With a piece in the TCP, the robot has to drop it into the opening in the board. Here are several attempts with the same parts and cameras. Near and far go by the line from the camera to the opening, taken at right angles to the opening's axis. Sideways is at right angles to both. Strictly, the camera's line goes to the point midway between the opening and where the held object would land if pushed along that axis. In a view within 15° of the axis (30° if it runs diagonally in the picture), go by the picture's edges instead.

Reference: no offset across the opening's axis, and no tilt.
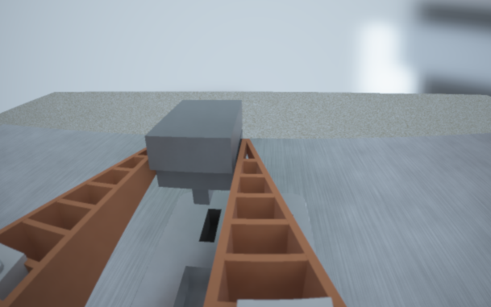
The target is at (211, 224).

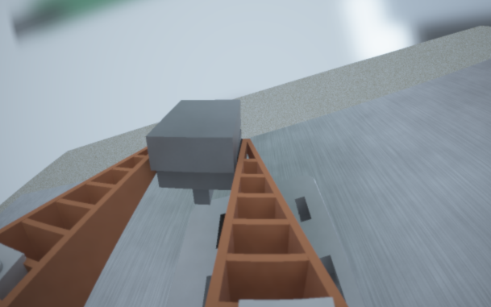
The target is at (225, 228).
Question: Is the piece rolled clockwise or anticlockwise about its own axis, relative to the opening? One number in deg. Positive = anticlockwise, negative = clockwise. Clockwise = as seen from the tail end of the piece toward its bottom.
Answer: -1
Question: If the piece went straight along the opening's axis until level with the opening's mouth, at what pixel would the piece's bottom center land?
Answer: (224, 225)

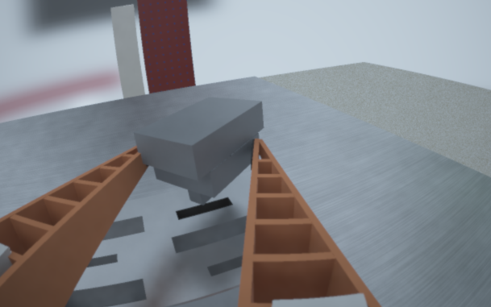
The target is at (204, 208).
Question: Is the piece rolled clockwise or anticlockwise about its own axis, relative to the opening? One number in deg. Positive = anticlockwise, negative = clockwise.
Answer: 38
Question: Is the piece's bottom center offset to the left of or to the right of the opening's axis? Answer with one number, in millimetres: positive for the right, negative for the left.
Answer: 7
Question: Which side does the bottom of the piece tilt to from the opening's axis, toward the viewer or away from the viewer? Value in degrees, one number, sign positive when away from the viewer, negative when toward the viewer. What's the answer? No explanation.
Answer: 0
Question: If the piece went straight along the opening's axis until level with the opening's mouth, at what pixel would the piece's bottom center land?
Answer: (216, 204)

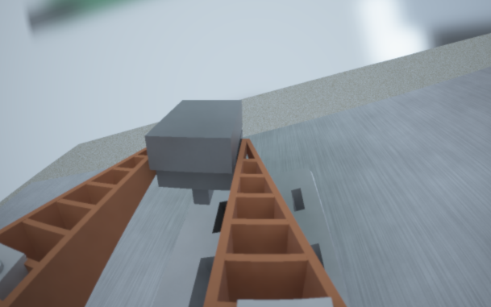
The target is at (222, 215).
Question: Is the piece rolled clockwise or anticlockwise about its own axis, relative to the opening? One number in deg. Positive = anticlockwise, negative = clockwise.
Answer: 0
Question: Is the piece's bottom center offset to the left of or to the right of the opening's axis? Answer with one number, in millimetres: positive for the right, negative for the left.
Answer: -2
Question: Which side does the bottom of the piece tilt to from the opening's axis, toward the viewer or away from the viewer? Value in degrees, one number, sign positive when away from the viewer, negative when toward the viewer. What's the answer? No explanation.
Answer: 6
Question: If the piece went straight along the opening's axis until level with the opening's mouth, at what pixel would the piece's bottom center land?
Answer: (221, 222)

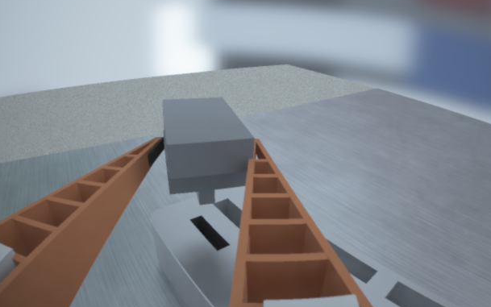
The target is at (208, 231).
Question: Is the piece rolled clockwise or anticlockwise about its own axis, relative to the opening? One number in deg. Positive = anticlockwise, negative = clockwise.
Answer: -20
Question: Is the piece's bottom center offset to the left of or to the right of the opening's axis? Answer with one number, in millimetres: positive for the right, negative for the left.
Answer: -3
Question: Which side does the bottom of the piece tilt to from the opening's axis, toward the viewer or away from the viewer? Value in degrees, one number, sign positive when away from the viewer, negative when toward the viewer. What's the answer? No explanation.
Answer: 0
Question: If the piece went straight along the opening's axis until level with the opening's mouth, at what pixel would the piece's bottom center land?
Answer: (203, 226)

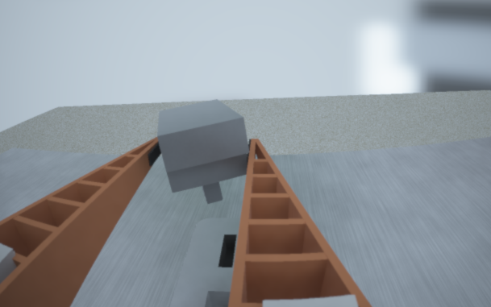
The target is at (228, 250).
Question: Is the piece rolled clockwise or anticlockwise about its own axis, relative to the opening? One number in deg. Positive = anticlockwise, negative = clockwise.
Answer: 20
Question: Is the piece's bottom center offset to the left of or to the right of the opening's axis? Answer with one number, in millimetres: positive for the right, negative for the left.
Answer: -5
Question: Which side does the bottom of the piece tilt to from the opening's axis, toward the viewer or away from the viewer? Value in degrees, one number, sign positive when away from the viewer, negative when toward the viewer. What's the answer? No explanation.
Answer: -4
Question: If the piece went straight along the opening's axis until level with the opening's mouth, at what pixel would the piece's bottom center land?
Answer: (220, 255)

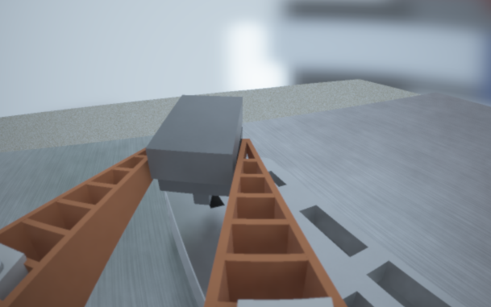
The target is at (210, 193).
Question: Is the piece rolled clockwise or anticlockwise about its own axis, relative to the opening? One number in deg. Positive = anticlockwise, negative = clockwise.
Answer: -27
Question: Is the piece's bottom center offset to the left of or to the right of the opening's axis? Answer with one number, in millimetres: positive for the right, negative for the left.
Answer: -1
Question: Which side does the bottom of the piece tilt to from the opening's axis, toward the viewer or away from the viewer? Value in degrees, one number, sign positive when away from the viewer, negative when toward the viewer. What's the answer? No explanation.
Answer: 9
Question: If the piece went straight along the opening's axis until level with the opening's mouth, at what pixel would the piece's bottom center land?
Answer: (209, 207)

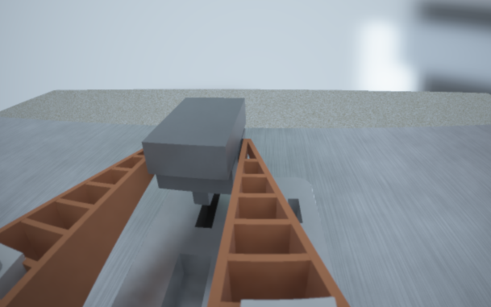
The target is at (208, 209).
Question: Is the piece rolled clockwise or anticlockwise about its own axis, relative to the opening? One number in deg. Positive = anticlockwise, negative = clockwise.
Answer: -4
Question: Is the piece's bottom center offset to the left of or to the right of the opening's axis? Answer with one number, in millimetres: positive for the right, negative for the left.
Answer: 1
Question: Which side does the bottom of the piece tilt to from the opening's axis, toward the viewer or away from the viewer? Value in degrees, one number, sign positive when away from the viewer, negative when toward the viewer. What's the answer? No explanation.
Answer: 4
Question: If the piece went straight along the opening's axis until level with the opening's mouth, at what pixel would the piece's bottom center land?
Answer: (210, 199)
